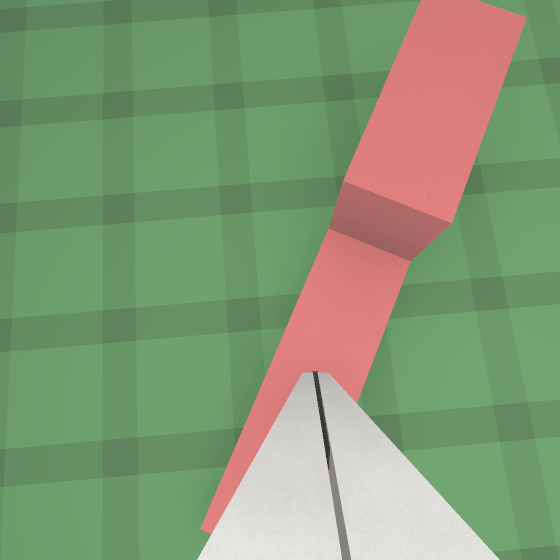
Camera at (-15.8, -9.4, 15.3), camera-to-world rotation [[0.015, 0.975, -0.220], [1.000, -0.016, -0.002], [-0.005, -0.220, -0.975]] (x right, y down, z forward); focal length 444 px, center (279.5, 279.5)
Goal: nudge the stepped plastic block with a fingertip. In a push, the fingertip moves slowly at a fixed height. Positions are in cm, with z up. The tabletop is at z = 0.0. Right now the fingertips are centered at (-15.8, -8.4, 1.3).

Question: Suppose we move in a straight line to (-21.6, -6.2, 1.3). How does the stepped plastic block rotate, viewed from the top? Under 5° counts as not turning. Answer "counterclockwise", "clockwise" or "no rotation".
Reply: no rotation

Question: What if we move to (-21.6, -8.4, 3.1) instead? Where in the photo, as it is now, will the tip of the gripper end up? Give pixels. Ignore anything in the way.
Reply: (312, 177)

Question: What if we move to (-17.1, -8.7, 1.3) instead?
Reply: (304, 335)
